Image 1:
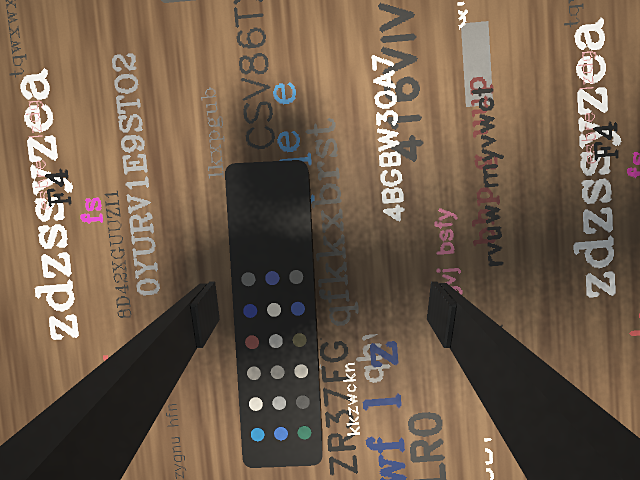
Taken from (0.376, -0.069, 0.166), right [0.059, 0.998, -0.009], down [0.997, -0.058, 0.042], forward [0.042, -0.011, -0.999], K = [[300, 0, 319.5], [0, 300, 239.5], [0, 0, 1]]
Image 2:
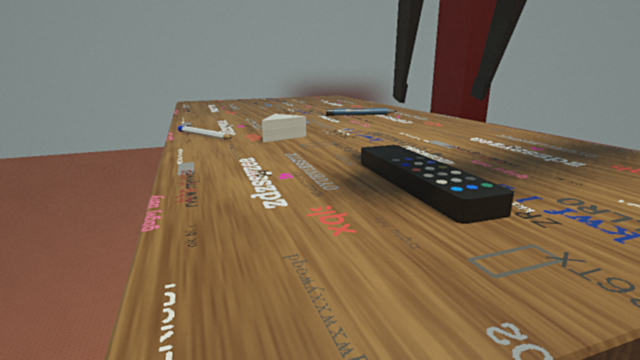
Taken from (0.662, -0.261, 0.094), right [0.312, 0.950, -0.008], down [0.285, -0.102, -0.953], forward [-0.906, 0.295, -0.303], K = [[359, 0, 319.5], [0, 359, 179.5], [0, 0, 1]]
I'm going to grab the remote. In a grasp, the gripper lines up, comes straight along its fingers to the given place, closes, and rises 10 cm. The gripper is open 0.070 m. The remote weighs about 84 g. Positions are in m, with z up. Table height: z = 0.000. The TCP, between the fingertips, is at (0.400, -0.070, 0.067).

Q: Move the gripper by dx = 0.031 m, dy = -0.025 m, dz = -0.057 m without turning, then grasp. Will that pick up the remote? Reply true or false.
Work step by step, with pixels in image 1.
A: Open fingertips: (213, 334) and (345, 334)
Their height above the table: 0.009 m
Way in: clear.
The fingers overlap it by 0.009 m from their tips.
Width at the pads: 0.041 m
Once gripped, the pads press on it head-on.
Weight: about 84 g
Center of mass: (277, 312)
The pads can hold that.
Answer: true

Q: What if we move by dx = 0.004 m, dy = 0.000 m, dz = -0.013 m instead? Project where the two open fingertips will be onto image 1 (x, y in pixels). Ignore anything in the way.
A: (230, 301) and (416, 301)

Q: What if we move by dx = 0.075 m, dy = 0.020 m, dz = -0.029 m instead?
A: (298, 451) and (457, 452)

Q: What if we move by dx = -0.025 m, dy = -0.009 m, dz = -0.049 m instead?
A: (230, 226) and (372, 226)

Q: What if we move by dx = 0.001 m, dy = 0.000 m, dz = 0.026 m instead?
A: (180, 328) and (463, 328)

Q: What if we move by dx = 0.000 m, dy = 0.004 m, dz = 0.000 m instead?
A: (229, 299) and (440, 299)

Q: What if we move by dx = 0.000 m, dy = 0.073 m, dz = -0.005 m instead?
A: (430, 285) and (633, 284)

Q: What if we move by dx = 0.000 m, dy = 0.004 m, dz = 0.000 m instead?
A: (229, 299) and (440, 299)
